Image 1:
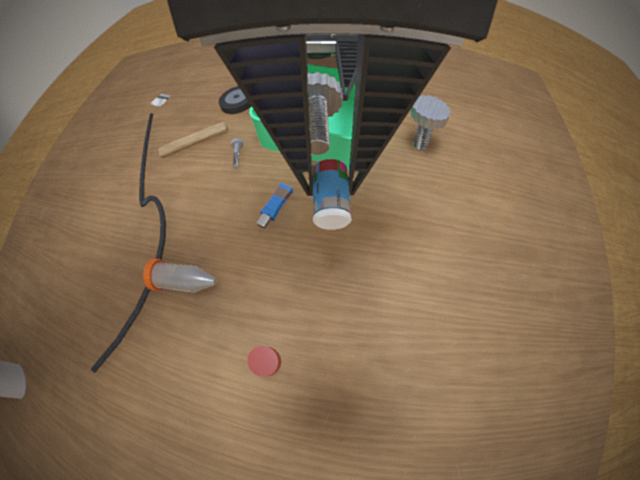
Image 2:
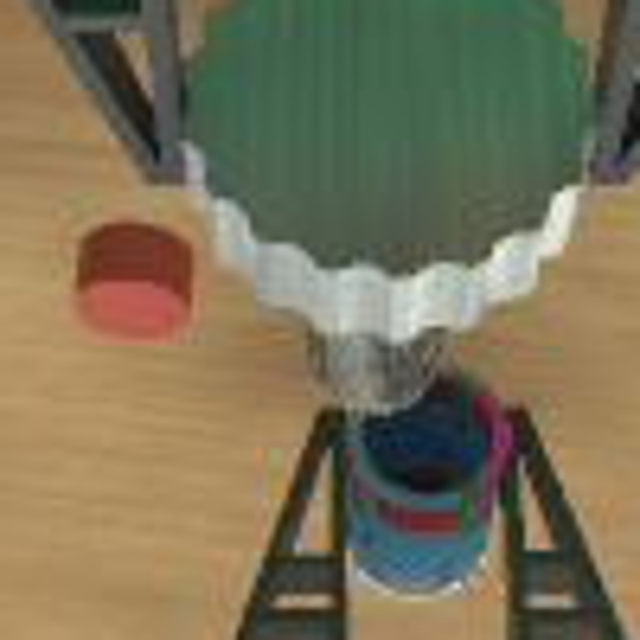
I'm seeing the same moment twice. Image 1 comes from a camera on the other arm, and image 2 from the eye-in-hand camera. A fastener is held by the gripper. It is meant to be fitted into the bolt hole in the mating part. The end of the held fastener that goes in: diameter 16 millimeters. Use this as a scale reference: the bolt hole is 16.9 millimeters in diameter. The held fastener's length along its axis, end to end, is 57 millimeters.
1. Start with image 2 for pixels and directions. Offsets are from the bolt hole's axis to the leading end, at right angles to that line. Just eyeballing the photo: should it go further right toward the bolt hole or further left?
It should go further right.
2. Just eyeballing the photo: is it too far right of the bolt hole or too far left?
It's too far left.
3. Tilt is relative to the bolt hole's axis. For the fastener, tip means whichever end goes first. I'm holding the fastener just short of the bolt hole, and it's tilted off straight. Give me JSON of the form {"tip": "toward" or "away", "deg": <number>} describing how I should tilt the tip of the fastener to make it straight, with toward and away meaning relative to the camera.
{"tip": "toward", "deg": 2}
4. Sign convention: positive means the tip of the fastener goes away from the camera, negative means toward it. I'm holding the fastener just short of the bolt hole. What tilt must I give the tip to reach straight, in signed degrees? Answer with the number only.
-2
